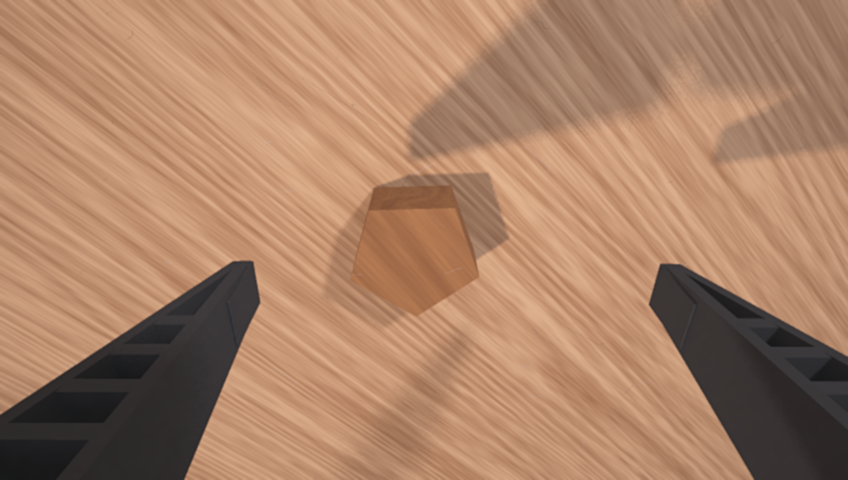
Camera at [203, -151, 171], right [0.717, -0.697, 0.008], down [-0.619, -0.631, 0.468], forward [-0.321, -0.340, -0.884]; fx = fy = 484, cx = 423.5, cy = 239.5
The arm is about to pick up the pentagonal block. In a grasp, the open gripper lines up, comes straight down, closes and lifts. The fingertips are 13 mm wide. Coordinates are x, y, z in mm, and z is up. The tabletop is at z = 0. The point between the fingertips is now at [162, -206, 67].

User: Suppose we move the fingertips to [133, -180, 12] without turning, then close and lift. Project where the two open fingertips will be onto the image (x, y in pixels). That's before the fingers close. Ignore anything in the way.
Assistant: [192, 201] and [478, 203]

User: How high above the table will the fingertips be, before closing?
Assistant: 12 mm

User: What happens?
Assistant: A finger catches its edge, and pushes it aside.

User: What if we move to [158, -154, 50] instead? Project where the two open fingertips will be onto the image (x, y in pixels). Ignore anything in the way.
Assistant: [98, 129] and [502, 133]

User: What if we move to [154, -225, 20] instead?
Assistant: [324, 254] and [606, 256]

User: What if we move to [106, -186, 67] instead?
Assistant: [76, 357] and [442, 359]

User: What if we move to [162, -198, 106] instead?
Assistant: [151, 374] and [721, 376]

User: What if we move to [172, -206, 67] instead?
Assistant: [281, 258] and [687, 261]
